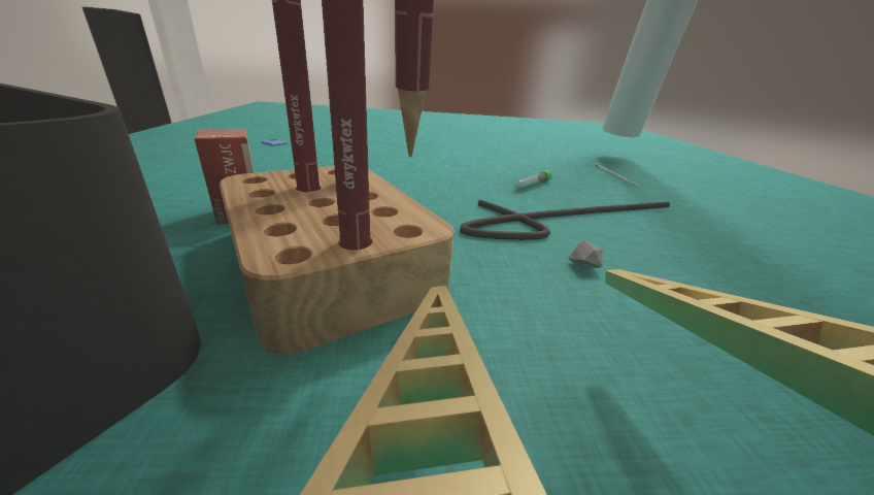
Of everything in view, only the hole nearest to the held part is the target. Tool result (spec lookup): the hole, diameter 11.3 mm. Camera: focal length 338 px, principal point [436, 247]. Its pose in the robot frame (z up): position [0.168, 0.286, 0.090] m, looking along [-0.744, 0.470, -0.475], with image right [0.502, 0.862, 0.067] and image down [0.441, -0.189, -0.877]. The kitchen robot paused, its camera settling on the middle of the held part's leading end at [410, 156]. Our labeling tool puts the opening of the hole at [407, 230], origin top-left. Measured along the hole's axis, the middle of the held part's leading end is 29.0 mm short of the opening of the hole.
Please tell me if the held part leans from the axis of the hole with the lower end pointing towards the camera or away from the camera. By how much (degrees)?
away, 7°
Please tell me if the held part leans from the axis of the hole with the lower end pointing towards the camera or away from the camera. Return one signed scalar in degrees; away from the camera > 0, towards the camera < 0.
7
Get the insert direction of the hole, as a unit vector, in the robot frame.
[0.00, 0.00, -1.00]
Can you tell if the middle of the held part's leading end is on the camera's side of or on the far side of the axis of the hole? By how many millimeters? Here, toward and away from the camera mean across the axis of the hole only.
0.0 mm
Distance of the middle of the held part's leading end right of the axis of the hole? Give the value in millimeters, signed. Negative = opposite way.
0.1
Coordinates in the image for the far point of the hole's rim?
[407, 224]
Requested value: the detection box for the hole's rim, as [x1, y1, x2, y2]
[393, 224, 422, 237]
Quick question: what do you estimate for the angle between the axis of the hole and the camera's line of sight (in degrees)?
64°
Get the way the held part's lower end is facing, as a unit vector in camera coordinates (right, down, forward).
[-0.07, 0.81, 0.58]
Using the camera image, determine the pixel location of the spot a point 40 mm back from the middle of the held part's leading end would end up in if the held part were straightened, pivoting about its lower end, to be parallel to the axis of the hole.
[414, 21]
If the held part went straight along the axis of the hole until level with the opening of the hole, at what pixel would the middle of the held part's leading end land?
[408, 230]
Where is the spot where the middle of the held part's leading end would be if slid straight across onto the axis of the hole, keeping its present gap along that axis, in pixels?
[409, 156]
